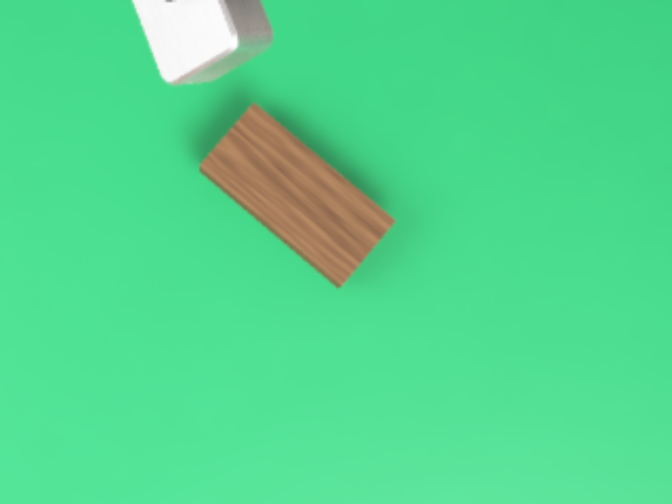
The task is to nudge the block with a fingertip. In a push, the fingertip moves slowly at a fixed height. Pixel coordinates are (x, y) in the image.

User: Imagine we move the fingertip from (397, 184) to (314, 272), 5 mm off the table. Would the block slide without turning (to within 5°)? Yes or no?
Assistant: No
